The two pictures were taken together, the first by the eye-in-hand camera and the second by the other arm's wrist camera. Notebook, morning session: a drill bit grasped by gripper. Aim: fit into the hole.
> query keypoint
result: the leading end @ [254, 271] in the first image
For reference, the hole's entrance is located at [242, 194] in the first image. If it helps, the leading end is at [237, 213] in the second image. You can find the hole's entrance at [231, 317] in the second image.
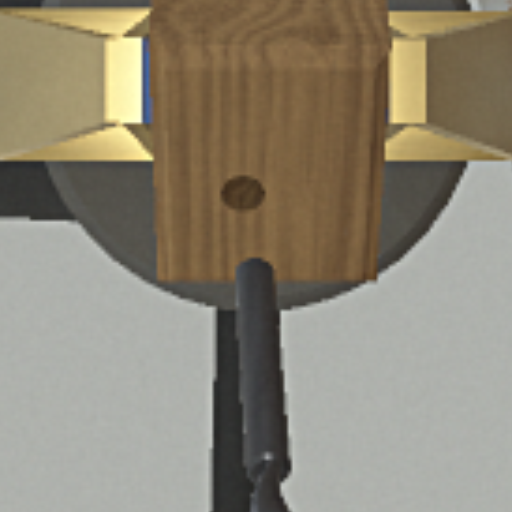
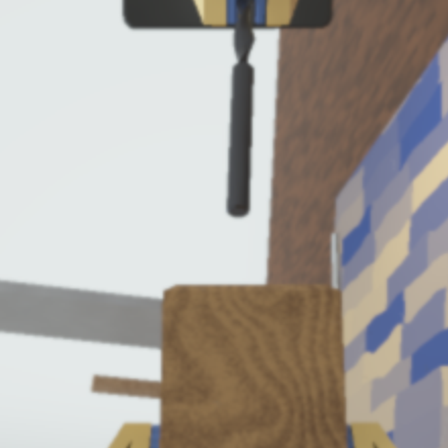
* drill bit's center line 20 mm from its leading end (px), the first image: [264, 409]
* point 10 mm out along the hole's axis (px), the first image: [243, 251]
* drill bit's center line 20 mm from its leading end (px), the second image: [241, 108]
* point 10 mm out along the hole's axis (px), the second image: [231, 257]
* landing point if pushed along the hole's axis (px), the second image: [238, 332]
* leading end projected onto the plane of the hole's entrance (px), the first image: [252, 149]
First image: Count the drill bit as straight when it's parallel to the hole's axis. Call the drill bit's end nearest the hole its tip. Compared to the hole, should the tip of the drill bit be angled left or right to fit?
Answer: Right.
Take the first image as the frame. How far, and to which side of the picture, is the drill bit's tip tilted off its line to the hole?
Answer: 2° to the left
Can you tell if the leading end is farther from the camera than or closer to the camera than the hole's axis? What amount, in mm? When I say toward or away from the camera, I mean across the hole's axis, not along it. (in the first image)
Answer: 5.7 mm closer
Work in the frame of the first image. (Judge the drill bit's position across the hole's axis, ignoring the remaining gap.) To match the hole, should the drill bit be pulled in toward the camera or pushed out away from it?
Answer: Pushed out
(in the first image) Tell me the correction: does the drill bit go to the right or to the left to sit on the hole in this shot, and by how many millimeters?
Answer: To the left, 1.1 millimeters
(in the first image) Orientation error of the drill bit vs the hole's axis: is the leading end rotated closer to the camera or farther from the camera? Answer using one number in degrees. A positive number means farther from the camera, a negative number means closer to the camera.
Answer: 0
